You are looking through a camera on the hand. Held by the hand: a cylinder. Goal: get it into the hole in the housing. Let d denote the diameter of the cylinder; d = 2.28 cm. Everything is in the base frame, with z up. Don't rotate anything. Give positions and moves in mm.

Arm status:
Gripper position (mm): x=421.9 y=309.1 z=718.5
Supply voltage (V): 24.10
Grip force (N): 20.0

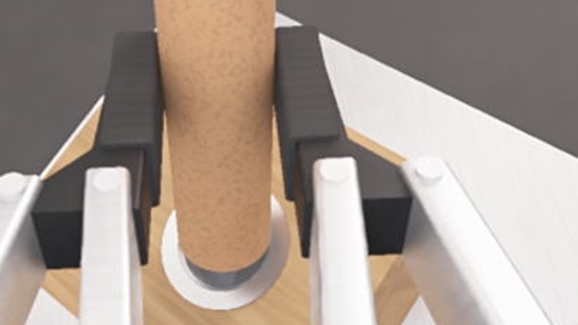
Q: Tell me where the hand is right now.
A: x=421.9 y=309.1 z=718.5
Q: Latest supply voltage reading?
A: 24.10 V
